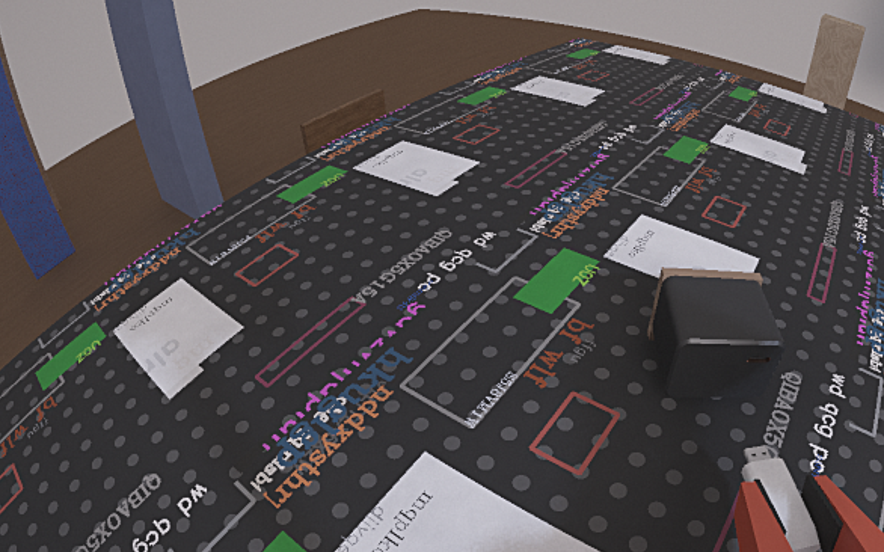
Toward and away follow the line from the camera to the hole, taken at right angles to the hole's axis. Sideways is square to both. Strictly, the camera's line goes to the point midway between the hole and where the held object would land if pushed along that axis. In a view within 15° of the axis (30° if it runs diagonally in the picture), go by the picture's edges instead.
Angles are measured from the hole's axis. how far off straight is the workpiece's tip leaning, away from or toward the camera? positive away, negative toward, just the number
+5°
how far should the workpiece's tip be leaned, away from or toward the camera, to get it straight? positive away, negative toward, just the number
-5°
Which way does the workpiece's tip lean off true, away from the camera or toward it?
Away
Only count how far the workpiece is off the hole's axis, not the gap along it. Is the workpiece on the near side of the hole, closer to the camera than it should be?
Yes
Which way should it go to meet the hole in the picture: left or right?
Right
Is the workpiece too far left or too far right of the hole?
left
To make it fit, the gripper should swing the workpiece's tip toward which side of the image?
Right
